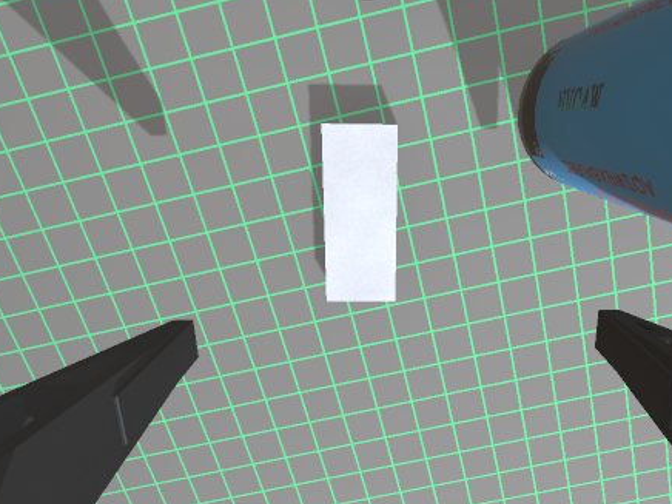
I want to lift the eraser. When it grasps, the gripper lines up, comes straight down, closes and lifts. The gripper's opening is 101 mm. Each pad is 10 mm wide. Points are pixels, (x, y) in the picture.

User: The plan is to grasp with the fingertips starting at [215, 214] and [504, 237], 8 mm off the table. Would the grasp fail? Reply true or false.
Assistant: false
